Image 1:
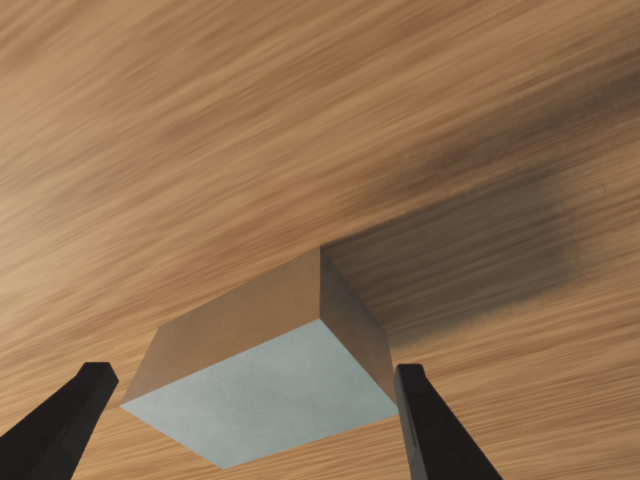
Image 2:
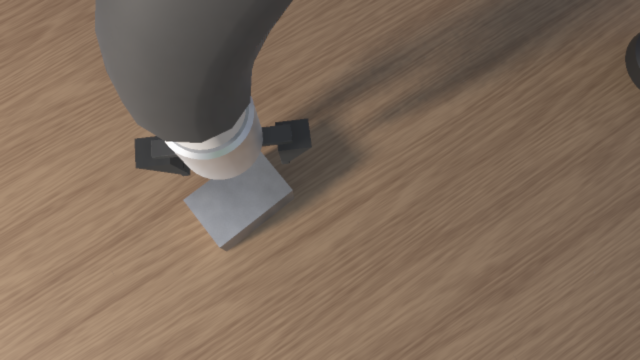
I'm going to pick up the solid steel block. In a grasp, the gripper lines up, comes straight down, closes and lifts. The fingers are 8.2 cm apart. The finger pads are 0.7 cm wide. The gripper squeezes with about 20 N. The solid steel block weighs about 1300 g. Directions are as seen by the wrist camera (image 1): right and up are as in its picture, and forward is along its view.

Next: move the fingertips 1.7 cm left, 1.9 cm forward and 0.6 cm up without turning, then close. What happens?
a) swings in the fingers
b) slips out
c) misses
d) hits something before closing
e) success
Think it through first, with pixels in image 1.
Open fingertips: [99, 334] and [334, 335]
Their height above the table: 2.1 cm
Way in: a finger hits the solid steel block at [357, 361].
Answer: d

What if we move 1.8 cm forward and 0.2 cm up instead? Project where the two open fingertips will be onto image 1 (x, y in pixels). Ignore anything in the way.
[146, 346] and [383, 347]

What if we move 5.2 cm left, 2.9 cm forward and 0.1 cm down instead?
[21, 345] and [238, 346]
